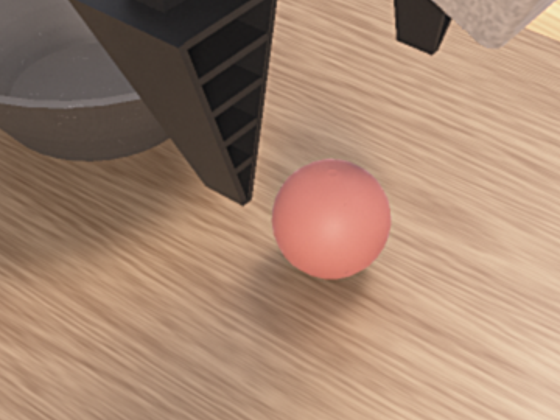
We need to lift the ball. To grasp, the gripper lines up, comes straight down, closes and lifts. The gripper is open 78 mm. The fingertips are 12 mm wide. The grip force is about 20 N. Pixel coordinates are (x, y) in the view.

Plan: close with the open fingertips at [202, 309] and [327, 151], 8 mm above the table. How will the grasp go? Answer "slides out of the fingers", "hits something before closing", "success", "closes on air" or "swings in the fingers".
slides out of the fingers
